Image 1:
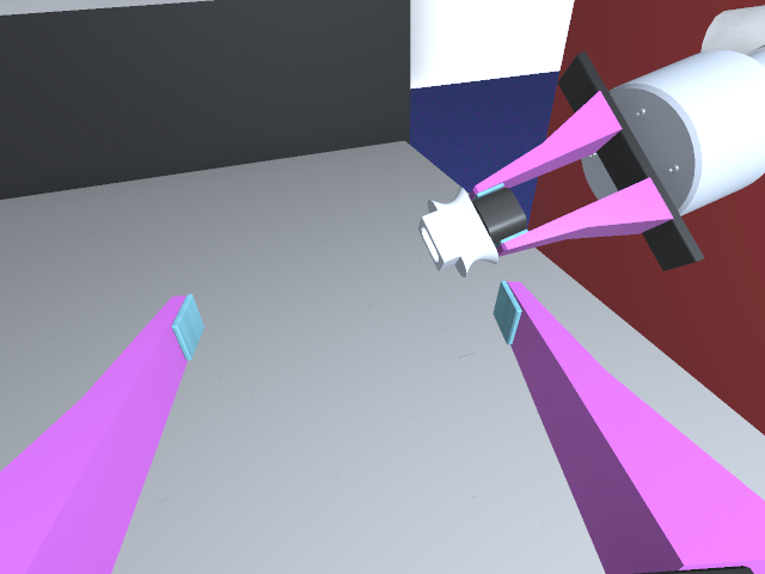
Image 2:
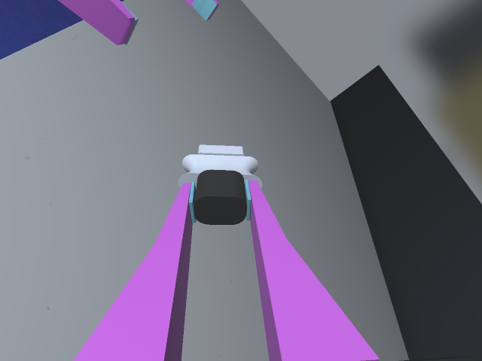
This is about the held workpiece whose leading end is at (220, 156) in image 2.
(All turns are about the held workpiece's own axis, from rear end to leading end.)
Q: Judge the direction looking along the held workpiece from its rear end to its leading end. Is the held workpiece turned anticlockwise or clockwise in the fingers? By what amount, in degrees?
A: clockwise, 4.5 degrees
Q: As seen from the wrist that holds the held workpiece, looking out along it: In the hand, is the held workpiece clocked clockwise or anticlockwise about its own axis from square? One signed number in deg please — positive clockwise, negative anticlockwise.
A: +4.5
